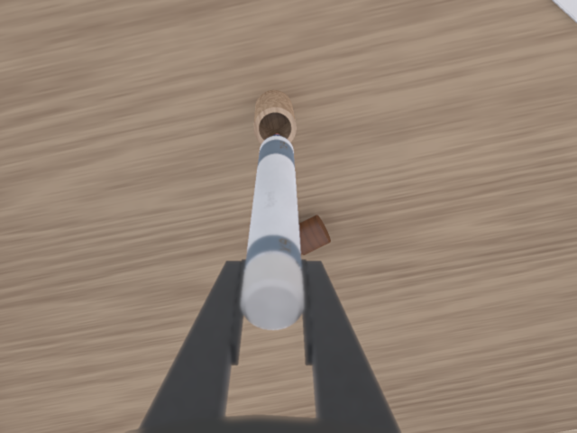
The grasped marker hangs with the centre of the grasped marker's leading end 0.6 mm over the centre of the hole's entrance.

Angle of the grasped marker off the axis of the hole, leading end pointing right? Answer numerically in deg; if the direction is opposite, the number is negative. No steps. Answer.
2
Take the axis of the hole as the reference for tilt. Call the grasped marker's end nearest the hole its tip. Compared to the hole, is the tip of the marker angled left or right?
Right.
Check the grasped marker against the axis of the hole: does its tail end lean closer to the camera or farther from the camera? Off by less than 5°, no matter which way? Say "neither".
neither
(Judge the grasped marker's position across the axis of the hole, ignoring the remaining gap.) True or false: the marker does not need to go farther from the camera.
True
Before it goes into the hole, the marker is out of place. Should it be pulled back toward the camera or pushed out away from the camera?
Pulled back
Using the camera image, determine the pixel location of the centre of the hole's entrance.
[275, 128]
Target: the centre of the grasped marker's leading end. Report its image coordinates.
[277, 134]
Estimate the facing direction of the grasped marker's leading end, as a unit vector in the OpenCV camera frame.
[0.00, -0.45, 0.89]
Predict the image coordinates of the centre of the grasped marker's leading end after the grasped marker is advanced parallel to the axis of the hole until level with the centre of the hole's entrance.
[277, 134]
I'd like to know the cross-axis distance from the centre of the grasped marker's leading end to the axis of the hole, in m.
0.0026
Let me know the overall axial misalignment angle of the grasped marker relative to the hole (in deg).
2
